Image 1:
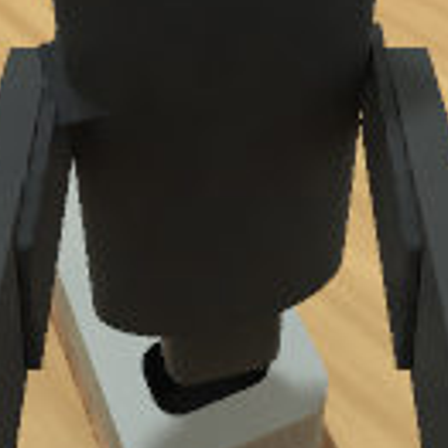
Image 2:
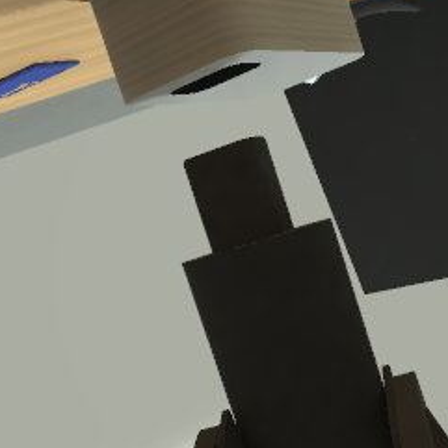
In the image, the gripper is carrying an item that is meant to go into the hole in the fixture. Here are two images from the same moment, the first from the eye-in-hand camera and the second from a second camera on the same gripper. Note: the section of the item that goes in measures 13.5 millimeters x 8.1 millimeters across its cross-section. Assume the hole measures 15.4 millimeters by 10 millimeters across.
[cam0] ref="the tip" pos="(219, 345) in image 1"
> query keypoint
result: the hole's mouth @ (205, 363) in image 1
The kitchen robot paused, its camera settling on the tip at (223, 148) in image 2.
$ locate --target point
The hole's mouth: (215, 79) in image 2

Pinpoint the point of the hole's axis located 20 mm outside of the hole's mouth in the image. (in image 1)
(204, 285)

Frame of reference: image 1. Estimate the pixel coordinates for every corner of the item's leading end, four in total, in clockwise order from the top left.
(159, 327), (263, 302), (281, 362), (174, 389)

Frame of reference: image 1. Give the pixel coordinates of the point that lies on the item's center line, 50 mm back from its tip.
(220, 98)

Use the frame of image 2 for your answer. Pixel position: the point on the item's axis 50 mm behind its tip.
(316, 431)

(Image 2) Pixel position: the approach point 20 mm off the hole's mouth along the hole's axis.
(253, 194)

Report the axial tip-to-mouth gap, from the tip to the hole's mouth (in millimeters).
11.4 mm

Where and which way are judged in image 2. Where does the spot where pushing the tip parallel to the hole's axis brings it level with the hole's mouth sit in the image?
(201, 80)

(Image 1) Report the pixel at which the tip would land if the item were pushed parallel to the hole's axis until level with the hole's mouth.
(219, 387)

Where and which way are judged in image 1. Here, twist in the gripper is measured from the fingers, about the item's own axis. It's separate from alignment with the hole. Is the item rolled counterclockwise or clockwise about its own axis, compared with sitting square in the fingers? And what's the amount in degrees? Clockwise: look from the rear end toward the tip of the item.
Counterclockwise, 14 deg

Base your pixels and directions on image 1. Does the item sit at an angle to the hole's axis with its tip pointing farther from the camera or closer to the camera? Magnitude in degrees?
0 deg

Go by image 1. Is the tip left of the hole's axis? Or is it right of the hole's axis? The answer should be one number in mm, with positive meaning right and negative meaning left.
+1.7

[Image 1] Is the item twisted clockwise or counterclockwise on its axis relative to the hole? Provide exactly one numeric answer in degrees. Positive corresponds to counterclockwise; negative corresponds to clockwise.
-9

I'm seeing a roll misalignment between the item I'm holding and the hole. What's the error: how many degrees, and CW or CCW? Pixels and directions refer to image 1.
9° CW

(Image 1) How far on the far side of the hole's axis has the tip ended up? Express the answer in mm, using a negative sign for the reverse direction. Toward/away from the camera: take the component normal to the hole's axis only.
-3.0

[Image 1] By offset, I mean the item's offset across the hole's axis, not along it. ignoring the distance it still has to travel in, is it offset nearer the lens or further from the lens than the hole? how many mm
nearer the lens, 3.0 mm
